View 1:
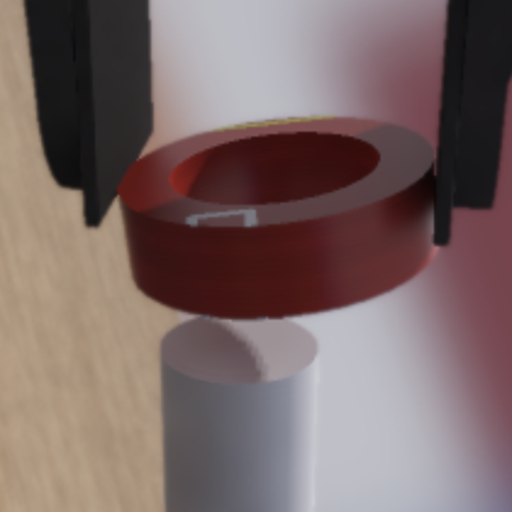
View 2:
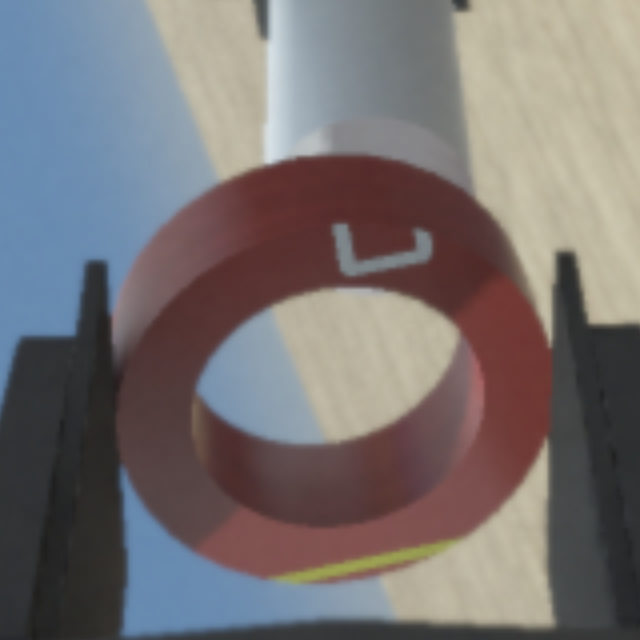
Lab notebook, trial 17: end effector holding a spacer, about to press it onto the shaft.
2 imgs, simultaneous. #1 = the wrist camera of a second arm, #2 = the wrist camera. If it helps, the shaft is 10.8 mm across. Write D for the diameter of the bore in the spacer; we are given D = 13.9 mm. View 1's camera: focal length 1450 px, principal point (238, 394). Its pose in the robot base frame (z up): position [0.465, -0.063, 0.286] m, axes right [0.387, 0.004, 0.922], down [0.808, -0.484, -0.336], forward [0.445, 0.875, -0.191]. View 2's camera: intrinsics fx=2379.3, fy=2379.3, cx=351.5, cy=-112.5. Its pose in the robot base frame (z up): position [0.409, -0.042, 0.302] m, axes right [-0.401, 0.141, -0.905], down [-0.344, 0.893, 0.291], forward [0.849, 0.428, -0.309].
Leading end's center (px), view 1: (284, 255)
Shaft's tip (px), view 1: (238, 346)
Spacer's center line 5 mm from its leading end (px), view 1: (276, 185)
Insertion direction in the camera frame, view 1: [0.00, 0.88, 0.48]
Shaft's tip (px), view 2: (370, 208)
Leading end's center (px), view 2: (321, 330)
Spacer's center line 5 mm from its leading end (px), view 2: (335, 393)
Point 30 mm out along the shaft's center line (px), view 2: (391, 627)
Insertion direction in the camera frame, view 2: [-0.02, -0.43, 0.90]
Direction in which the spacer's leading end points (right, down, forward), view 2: [-0.14, -0.43, 0.89]
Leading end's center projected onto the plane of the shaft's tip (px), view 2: (321, 270)
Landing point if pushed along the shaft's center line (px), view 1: (283, 324)
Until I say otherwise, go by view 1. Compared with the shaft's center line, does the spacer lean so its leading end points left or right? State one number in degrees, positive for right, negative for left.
+7
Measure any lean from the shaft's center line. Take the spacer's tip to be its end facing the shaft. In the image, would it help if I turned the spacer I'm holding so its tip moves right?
No
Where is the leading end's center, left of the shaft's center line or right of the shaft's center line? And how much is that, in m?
0.003 m right
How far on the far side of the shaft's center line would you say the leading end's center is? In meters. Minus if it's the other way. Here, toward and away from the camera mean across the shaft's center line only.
+0.003
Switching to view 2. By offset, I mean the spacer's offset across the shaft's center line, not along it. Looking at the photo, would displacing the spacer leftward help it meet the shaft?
No
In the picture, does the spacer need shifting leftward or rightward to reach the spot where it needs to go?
It needs shifting rightward.
